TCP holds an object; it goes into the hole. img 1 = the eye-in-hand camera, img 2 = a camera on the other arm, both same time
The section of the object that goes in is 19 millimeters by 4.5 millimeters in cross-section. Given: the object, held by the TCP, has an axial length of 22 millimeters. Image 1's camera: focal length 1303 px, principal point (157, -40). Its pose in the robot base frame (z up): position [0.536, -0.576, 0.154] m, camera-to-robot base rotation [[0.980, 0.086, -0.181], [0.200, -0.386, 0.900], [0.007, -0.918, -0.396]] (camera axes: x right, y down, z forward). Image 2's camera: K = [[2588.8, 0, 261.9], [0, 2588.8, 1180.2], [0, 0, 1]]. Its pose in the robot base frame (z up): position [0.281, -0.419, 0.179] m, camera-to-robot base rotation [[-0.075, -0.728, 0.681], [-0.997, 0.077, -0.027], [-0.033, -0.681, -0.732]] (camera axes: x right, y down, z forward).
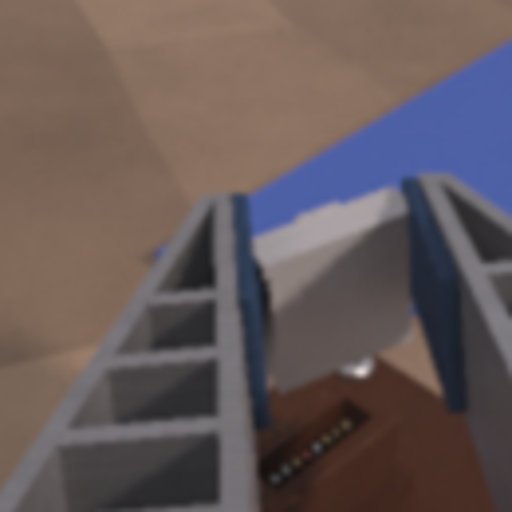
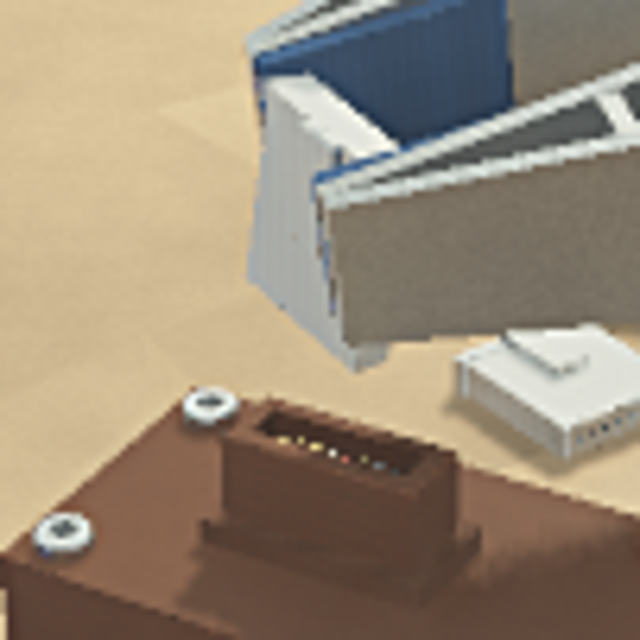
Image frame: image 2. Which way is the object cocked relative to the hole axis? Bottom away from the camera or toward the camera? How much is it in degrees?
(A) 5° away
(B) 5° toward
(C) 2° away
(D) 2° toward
A
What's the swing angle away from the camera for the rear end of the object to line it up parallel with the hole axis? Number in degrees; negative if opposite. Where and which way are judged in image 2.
5
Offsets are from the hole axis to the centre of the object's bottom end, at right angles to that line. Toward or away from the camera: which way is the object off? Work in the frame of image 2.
Away from the camera
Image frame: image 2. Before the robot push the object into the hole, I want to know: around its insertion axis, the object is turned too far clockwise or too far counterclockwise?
Too far clockwise
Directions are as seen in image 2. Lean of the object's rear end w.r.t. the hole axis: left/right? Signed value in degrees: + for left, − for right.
-9
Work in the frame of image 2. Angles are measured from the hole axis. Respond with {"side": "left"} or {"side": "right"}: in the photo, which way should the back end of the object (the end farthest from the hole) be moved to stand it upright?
{"side": "left"}
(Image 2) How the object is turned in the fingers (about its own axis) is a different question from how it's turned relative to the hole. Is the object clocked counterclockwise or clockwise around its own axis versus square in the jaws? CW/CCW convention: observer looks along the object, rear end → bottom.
Counterclockwise
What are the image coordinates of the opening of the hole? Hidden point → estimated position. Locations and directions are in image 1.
(312, 442)
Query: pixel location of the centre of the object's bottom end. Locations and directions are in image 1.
(339, 355)
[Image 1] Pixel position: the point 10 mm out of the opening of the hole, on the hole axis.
(316, 382)
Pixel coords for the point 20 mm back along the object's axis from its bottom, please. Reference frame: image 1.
(331, 239)
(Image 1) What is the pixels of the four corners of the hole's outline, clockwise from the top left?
(247, 468), (345, 397), (374, 416), (276, 491)
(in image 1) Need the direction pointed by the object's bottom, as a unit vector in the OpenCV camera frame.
[0.12, 0.86, 0.50]
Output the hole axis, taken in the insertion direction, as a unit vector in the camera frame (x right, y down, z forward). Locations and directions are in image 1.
[-0.01, 0.92, 0.40]
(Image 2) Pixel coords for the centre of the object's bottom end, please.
(315, 321)
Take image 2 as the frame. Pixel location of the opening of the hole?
(338, 442)
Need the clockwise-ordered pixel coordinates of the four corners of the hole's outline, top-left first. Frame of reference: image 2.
(250, 430), (274, 409), (428, 454), (405, 477)
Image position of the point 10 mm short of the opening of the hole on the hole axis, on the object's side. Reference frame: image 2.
(337, 358)
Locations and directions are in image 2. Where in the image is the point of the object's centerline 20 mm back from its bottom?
(342, 147)
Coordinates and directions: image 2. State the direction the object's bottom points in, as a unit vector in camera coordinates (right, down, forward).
[-0.12, 0.61, 0.78]
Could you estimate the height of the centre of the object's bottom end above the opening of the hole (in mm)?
13.0 mm
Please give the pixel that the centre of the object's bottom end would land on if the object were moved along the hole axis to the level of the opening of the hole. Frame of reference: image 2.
(317, 431)
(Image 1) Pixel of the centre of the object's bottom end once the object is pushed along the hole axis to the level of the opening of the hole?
(333, 433)
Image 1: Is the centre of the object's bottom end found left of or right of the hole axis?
Right
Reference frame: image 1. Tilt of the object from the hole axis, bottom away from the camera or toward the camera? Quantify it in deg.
Away, 8°
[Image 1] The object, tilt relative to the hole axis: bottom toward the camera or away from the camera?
Away
